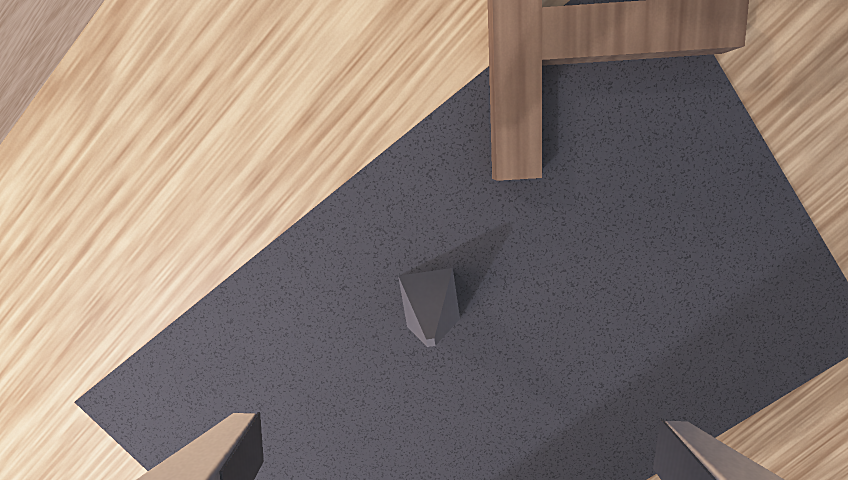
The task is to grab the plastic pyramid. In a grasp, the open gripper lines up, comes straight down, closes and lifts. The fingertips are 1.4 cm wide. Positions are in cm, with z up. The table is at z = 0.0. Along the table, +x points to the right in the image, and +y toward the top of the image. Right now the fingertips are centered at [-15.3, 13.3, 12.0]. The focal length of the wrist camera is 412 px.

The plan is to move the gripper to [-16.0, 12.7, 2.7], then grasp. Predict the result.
It's held firmly, and lifts cleanly.
